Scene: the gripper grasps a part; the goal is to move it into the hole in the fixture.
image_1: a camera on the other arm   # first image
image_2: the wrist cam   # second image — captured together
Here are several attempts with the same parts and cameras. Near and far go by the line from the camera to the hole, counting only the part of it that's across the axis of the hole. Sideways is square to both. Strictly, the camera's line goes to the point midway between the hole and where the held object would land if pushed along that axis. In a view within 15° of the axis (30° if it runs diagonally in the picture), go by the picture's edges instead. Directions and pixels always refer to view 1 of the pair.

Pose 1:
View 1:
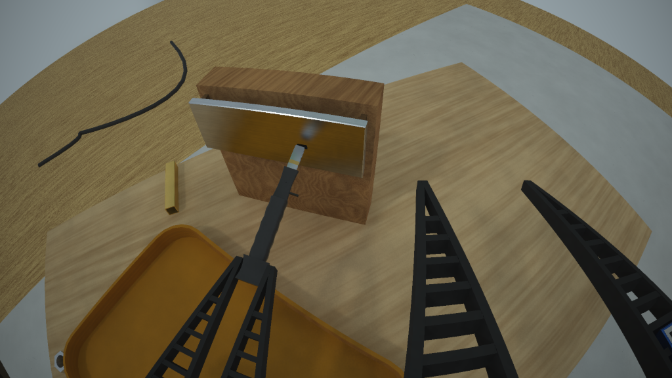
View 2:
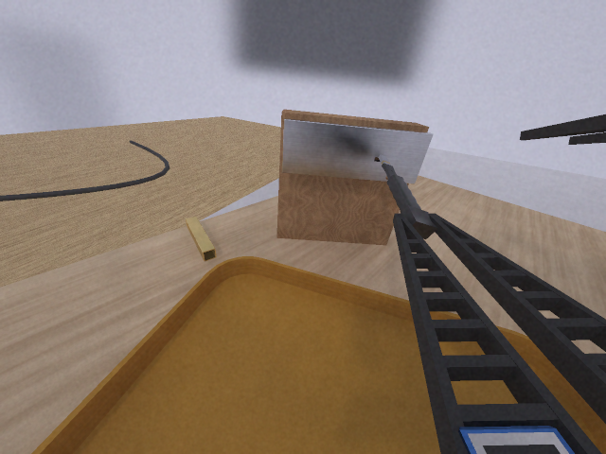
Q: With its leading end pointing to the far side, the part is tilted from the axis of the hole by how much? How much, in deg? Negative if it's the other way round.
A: -10.8

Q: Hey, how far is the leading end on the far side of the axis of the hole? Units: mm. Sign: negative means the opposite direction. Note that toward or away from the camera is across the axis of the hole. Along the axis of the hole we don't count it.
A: -3
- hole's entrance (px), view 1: [302, 146]

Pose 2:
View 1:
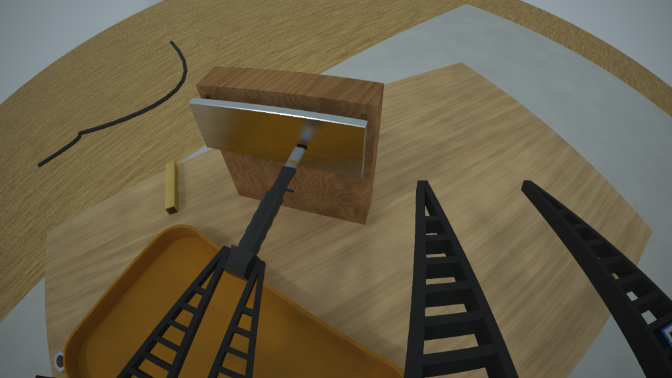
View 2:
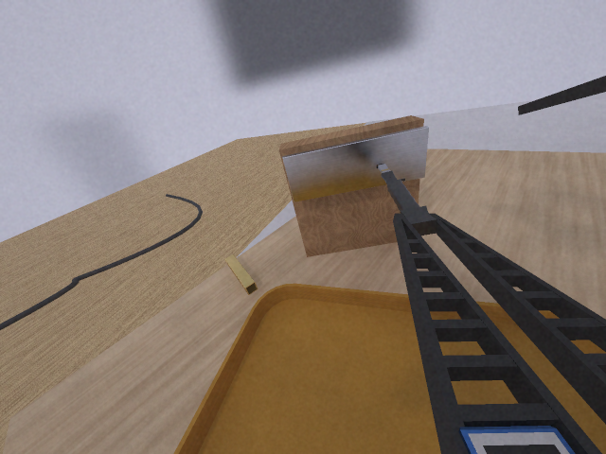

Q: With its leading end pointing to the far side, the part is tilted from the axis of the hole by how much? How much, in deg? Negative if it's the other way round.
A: -5.4

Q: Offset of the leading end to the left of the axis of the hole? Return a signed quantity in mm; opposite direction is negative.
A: 0

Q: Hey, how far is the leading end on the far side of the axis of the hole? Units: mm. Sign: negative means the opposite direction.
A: -1
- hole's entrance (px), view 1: [302, 146]

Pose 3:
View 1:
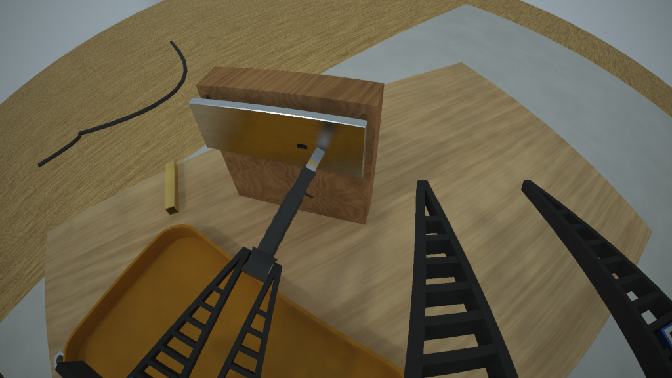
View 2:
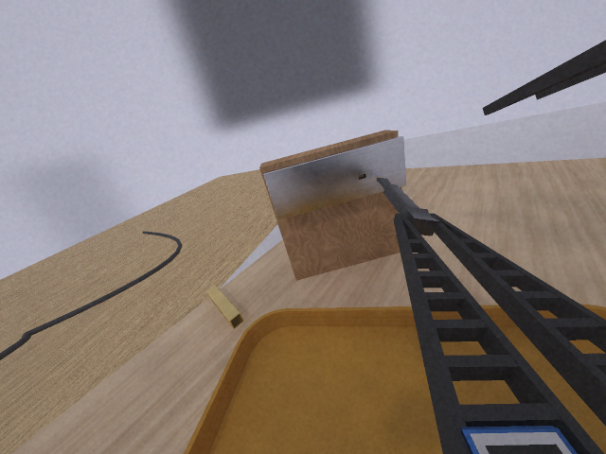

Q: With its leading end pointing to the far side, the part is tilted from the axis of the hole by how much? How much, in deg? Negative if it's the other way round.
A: -8.9

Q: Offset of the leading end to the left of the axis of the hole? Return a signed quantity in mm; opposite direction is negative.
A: -10

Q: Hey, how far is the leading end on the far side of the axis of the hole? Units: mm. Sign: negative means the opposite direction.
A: -4
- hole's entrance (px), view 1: [302, 146]
